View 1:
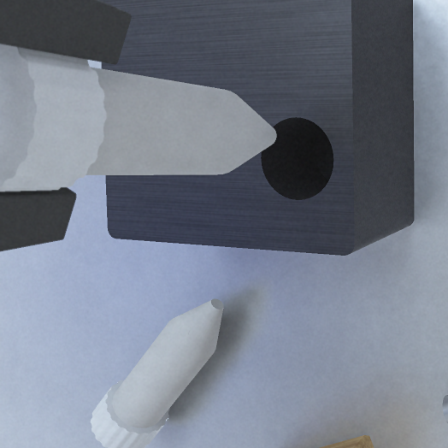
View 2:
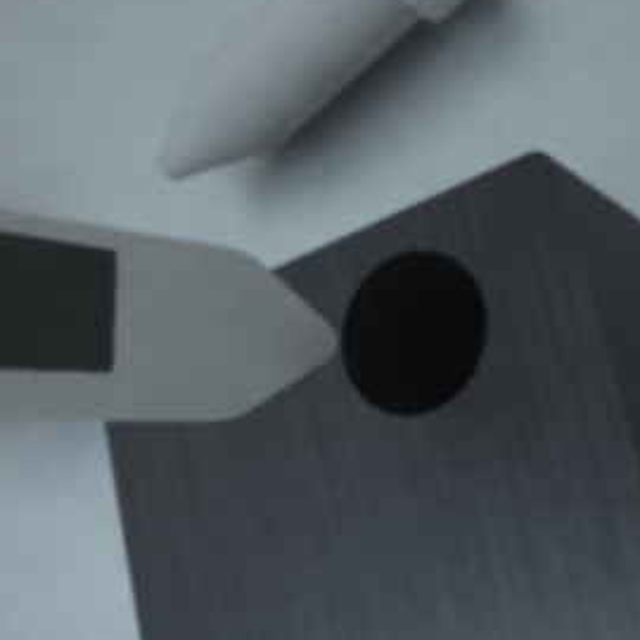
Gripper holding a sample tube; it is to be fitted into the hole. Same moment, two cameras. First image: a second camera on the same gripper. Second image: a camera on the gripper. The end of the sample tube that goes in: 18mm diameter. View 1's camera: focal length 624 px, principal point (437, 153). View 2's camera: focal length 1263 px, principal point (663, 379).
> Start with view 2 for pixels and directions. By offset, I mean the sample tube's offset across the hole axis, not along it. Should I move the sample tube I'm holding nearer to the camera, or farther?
I should move it nearer.
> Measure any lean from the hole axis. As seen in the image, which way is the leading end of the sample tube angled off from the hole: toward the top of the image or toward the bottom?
top
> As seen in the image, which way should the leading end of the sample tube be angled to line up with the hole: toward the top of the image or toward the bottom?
bottom
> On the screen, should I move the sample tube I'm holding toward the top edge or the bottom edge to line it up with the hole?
top
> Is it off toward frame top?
No
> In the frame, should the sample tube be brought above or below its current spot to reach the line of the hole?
Above
